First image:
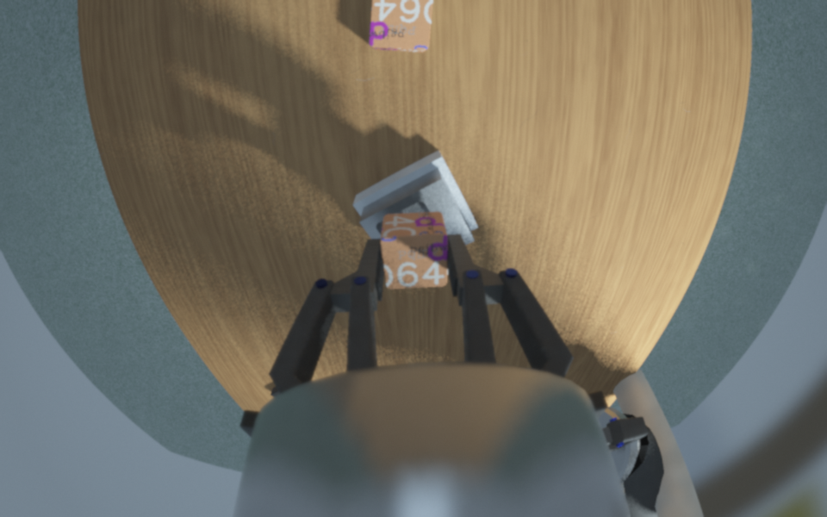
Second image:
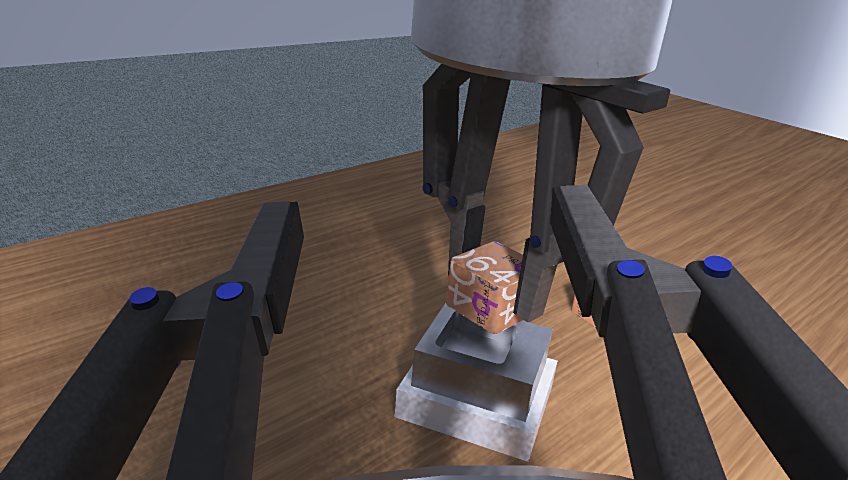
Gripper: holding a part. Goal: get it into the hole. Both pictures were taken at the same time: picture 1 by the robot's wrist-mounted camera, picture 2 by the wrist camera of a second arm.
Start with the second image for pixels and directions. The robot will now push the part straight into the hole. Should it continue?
No. Twist the part 26.1 degrees counterclockwise, as seen from its back end. Move the part 3.9 mm left and 3.0 mm closer to the camera. Then push it straight in.
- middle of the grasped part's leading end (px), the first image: [414, 238]
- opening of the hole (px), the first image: [411, 233]
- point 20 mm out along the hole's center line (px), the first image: [412, 254]
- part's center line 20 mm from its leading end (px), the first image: [415, 261]
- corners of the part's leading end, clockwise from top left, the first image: [382, 214], [442, 211], [442, 260], [388, 262]
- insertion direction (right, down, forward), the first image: [-0.03, -0.56, 0.82]
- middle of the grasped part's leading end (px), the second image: [491, 307]
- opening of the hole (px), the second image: [477, 335]
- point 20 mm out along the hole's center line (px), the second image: [483, 294]
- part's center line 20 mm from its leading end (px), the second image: [497, 265]
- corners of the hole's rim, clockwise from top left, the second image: [455, 309], [519, 327], [502, 365], [433, 344]
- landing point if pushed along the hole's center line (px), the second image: [487, 333]
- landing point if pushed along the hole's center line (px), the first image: [413, 226]
